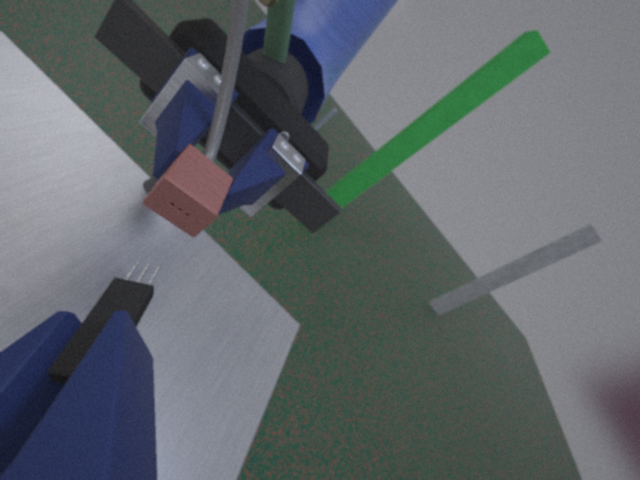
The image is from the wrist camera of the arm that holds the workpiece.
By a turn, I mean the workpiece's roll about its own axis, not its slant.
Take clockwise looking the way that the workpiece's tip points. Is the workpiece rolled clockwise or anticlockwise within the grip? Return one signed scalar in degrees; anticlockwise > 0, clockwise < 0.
-18
